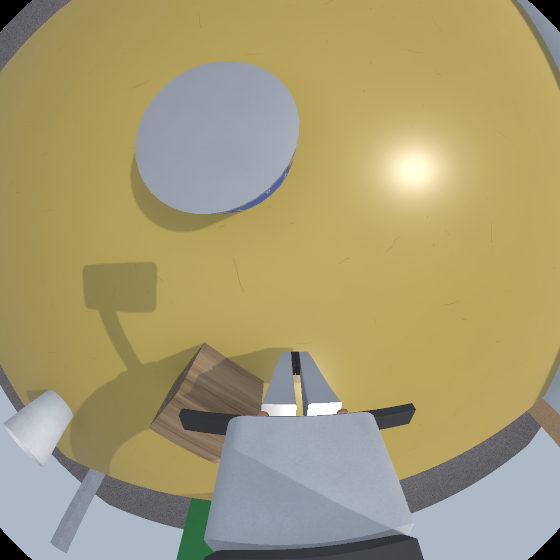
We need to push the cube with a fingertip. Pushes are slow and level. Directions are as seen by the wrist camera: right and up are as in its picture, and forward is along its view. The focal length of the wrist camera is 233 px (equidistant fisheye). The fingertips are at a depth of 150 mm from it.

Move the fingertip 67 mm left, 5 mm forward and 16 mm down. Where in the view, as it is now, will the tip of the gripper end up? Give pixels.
[201, 371]

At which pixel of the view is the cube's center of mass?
[208, 405]

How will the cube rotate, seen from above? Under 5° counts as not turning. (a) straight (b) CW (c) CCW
c
